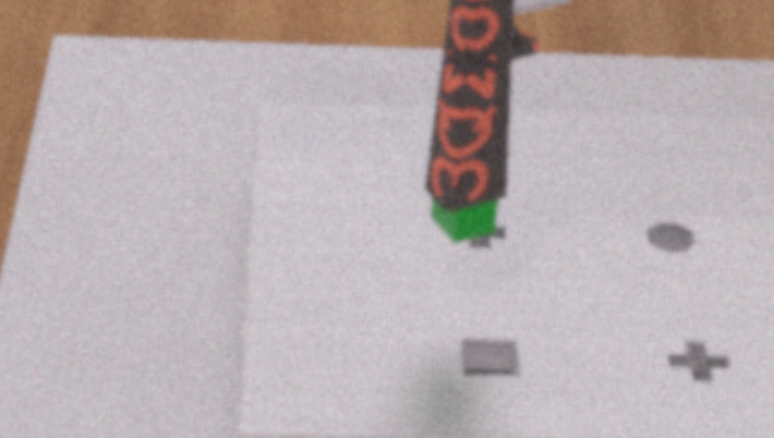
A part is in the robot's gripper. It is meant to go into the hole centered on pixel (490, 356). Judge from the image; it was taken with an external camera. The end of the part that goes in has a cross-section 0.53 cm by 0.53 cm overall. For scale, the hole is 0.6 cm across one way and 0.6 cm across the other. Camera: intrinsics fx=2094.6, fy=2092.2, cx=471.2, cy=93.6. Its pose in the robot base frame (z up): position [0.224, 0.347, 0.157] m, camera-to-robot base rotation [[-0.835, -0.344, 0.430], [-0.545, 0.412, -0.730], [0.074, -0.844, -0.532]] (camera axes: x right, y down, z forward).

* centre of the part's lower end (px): (462, 226)
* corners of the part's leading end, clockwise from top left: (429, 218), (471, 207), (495, 233), (453, 245)
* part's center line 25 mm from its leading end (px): (479, 30)
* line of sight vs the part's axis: 54°
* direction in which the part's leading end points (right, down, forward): [-0.07, 0.84, 0.53]
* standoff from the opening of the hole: 10.5 mm
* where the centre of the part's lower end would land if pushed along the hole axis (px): (455, 301)
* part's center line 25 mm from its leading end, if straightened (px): (479, 30)
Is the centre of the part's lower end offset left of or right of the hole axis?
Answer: left
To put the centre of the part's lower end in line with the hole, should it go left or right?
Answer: right
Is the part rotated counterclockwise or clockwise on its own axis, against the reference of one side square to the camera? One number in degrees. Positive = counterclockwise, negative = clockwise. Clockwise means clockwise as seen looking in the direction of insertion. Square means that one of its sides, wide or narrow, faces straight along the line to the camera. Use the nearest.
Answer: 33
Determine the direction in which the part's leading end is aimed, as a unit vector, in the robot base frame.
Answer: [0.00, 0.00, -1.00]
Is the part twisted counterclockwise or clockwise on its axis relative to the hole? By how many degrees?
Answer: counterclockwise, 27°
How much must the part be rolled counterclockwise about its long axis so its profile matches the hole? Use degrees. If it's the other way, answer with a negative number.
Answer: -27
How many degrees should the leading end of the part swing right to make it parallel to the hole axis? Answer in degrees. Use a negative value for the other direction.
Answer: 0
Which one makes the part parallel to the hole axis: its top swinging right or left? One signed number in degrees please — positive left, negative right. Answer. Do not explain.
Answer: 0
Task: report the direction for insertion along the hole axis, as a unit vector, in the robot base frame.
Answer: [0.00, 0.00, -1.00]
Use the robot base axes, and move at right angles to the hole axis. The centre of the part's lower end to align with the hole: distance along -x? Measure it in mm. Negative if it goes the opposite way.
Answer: 8.3
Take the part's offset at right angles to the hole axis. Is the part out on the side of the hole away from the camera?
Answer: Yes
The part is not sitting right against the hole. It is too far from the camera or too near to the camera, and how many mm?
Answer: Too far from the camera, by 9.0 mm.
